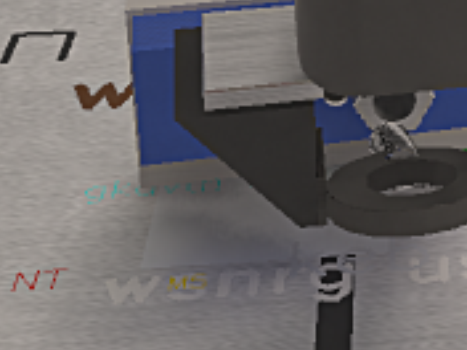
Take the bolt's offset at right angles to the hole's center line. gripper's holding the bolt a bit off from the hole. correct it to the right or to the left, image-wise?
to the right
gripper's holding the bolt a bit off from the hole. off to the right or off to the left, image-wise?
to the left
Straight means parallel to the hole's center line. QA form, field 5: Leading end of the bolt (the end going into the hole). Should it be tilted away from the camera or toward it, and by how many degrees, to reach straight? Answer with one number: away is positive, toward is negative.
-10°
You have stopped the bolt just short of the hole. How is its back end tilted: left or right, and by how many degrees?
Right, 5°
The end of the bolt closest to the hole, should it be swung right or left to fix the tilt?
It should be swung right.
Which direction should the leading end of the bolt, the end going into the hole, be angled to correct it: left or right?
right
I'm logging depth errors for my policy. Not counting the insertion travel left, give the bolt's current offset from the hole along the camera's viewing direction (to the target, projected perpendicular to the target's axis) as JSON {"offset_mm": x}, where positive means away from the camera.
{"offset_mm": 4.0}
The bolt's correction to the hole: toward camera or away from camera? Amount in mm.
Toward camera, 4.0 mm.
